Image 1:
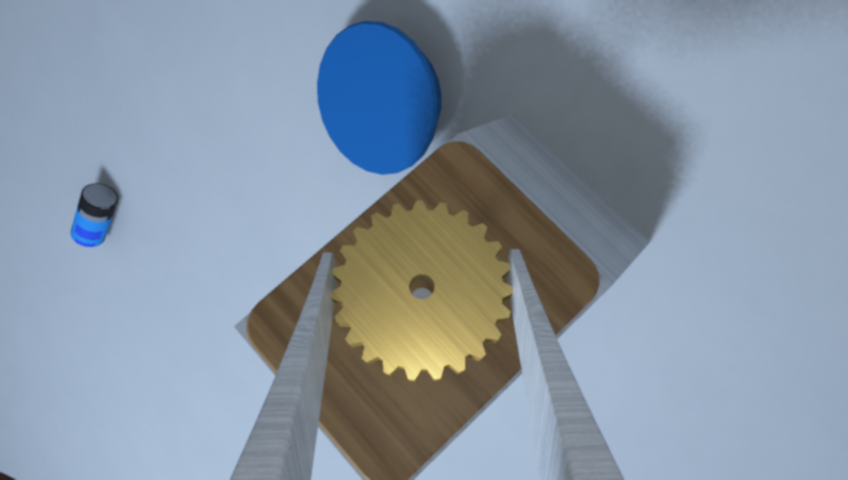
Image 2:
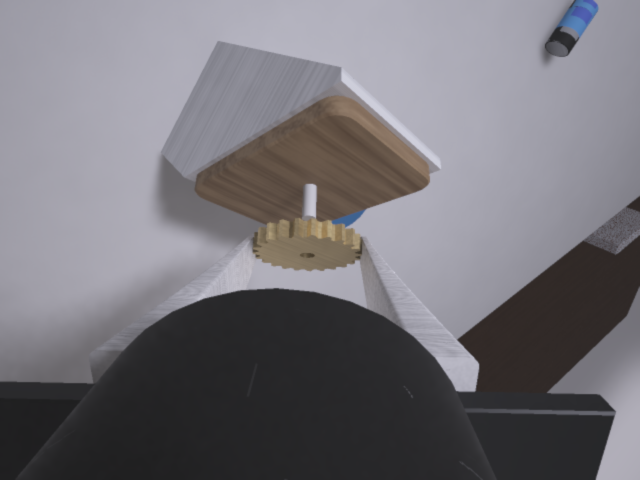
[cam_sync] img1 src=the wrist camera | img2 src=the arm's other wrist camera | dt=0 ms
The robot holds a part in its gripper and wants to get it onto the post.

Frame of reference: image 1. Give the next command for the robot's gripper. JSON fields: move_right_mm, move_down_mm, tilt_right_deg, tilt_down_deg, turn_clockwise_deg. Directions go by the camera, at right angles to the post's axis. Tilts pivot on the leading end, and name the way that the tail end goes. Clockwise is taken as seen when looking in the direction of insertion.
{"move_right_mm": 0.0, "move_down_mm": -0.1, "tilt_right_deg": 0, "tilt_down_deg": 0, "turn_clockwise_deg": 0}
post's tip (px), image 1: [421, 298]
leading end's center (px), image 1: [421, 291]
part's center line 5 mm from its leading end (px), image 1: [421, 288]
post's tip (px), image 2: [308, 218]
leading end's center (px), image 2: [307, 240]
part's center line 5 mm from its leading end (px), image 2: [307, 249]
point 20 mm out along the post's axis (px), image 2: [307, 256]
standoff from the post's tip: 11.7 mm
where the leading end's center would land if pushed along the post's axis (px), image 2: [308, 218]
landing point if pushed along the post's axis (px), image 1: [422, 299]

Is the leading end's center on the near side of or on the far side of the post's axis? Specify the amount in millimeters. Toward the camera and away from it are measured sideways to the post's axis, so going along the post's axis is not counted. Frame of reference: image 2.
0.1 mm to the near side
